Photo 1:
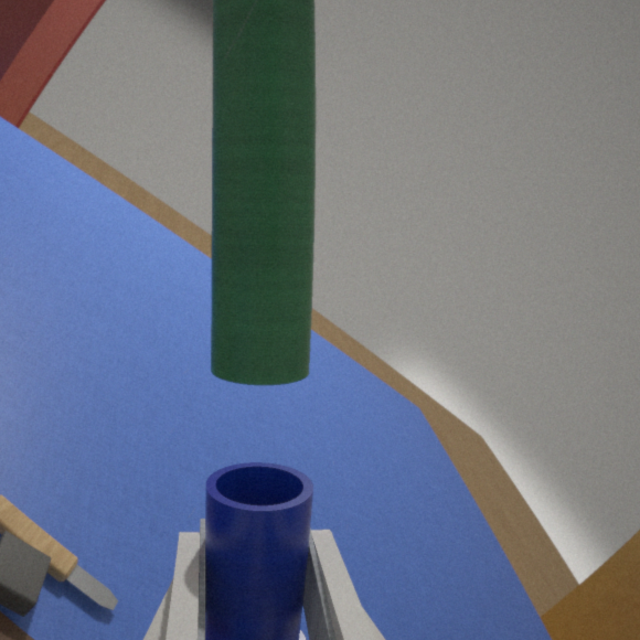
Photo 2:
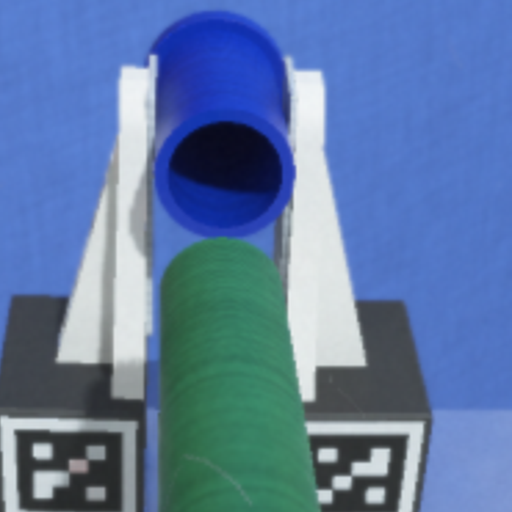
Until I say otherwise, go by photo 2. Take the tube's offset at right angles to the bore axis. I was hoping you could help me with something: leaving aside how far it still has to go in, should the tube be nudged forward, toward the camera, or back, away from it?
forward
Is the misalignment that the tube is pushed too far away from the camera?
Yes
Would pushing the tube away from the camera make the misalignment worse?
Yes
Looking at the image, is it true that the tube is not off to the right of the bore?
Yes
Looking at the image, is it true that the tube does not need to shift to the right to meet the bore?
No
